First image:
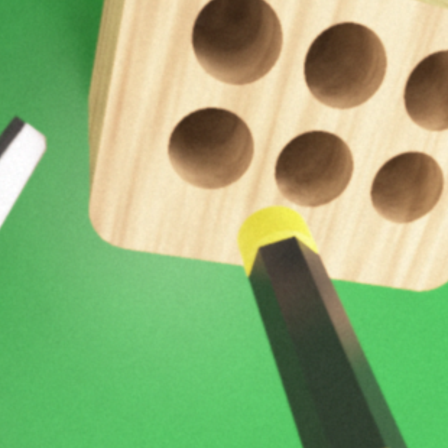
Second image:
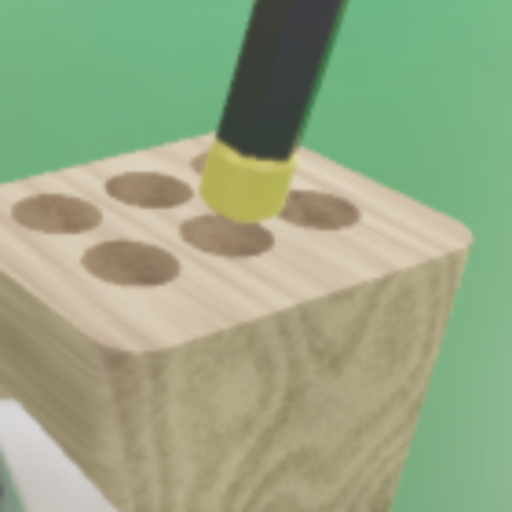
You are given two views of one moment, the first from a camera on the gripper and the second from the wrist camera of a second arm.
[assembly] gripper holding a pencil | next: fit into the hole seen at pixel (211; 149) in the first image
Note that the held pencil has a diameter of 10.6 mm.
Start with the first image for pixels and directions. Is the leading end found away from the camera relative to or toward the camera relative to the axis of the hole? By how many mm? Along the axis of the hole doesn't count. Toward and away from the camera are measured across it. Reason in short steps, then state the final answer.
The first image: leading end at (271, 233), hole at (211, 149)
The second image: leading end at (238, 204), hole at (130, 263)
Let g be the gap along the axis, d the offset away from the first image's camera, and s the offset to the right in the first image
s ≈ 3.4 mm
In the first image it looks 14.4 mm out along the axis: 0.37 g + 0.93 d - 0.04 s = 14.4
In the second image it looks 8.7 mm out along the axis: 0.88 g - 0.11 d + 0.46 s = 8.7
Solving: g = 9.6 mm, d = 11.8 mm
So: 11.8 mm away
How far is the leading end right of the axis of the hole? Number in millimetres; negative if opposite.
+3.4
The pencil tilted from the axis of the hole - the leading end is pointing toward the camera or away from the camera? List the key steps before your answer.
If it were straight, the pencil would be seen about 29° from end-on
It's seen about 35° from end-on
Its rear end leans 35 - 29 = 6° away from the camera, so its leading end points toward the camera
So: toward
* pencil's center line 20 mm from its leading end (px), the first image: (303, 316)
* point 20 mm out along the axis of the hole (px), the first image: (232, 203)
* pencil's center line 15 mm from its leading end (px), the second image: (272, 94)
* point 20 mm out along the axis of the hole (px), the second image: (149, 119)
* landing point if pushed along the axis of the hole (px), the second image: (226, 271)
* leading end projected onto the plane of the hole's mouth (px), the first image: (259, 206)
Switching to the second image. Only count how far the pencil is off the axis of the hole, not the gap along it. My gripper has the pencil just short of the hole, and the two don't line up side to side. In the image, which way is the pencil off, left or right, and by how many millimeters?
Right, 12.3 mm
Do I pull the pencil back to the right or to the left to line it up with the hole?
left
